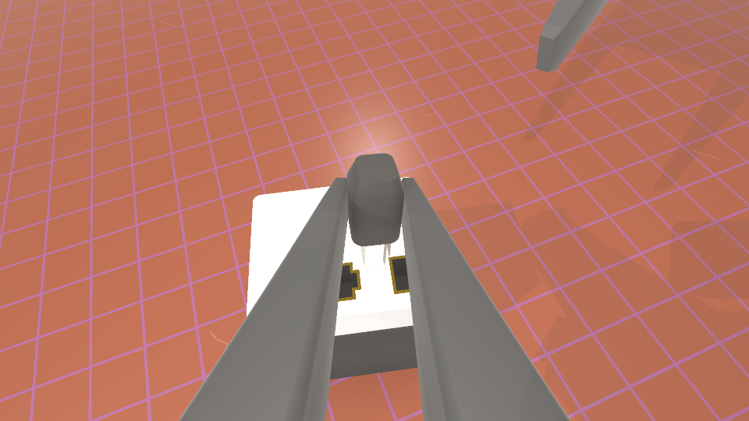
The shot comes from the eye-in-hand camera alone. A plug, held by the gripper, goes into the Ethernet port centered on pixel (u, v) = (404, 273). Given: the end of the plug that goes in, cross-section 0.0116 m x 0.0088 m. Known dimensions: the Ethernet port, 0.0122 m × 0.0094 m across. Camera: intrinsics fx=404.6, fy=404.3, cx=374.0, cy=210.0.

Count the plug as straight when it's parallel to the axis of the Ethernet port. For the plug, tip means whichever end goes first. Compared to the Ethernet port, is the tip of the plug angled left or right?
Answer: Left.
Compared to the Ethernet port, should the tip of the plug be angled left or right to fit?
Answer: Right.
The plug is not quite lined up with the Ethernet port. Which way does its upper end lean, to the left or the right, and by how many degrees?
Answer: To the right, 4.3°
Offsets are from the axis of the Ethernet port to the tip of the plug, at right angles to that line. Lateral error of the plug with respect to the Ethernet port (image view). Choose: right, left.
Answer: Left
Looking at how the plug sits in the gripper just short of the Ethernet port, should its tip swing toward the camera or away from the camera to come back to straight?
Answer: Its tip should swing 7.9° away from the camera.
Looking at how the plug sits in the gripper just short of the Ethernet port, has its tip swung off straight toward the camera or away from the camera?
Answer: Its tip has swung 7.9° toward the camera.
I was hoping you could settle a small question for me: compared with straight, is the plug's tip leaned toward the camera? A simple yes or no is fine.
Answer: Yes
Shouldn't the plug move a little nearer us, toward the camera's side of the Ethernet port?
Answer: Yes
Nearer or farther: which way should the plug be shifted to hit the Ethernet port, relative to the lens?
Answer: Nearer
